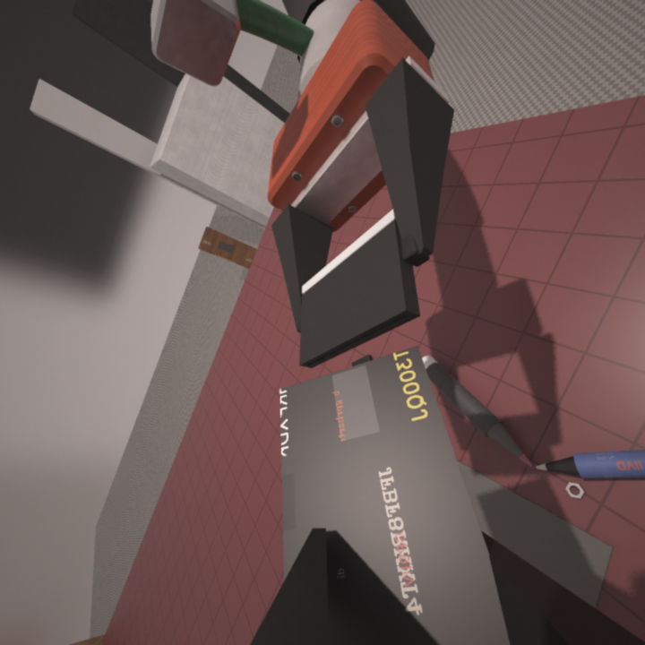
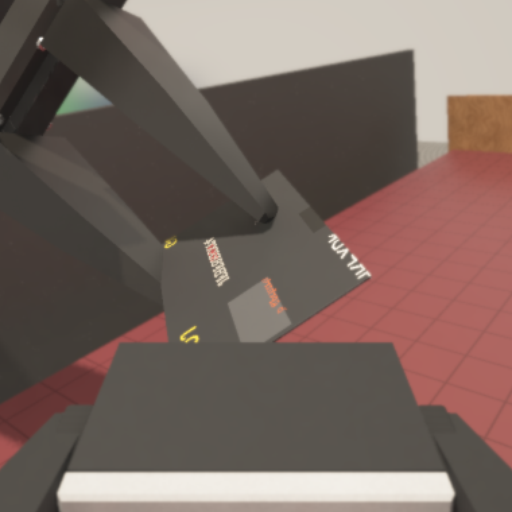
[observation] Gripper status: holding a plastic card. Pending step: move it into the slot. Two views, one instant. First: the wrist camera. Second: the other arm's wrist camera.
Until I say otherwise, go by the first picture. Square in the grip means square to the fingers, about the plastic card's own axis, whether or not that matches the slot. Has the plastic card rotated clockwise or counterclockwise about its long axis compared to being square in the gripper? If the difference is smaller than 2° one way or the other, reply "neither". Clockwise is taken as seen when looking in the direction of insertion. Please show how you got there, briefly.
Across its tip, its midline runs from (283, 388) to (413, 347)
Square in the fingers, that would run from (274, 375) to (413, 362)
So it's rolled about 25° counterclockwise
Answer: counterclockwise
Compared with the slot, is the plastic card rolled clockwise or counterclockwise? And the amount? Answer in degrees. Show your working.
Across its tip, its midline runs from (283, 388) to (413, 347)
Matched to the slot, that would run from (307, 397) to (394, 331)
So it's rolled about 31° clockwise
Answer: clockwise, 31°
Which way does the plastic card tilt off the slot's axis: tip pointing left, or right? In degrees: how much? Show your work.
Tip at (345, 369)
50 mm back along its center line: (372, 531)
If it were straight, that would be at (349, 532)
The difference has a component of 21.8 px right
At about 3.58 px/mm, that's 21.8 / 3.58 = 6.1 mm
Its rear end leans asin(6.1 / 50) = 7° that way, so its tip points left
Answer: left, 7°
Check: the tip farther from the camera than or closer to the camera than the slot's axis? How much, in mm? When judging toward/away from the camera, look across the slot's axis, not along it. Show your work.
The first picture: tip at (345, 369), slot at (349, 345)
The second picture: tip at (275, 340), slot at (256, 354)
Let g be the gap along the axis, d the offset away from the first picture's camera, and s the offset to the right in the first picture
s ≈ -1.8 mm
In the first picture it looks 8.7 mm out along the axis: 0.92 g + 0.39 d = 8.7
In the second picture it looks 4.5 mm across the axis (right is positive): 0.77 d - 0.64 s = 4.5
Solving: g = 7.6 mm, d = 4.3 mm
Answer: farther, 4.3 mm
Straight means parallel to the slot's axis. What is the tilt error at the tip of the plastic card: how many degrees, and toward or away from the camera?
11° away from the camera
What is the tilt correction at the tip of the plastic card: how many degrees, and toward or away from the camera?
11° toward the camera
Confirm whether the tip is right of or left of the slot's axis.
left
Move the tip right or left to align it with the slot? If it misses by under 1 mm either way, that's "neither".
right
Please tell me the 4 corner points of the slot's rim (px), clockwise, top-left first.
(308, 364), (403, 316), (406, 318), (311, 365)
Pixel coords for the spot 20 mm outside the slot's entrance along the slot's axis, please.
(351, 400)
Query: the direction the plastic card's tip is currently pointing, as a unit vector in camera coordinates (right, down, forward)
[-0.11, -0.78, 0.61]
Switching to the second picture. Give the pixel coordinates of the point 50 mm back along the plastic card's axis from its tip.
(235, 250)
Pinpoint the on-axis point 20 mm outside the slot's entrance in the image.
(256, 308)
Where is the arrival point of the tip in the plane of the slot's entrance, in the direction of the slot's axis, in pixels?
(276, 360)
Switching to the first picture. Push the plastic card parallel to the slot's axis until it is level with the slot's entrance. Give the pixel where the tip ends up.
(344, 349)
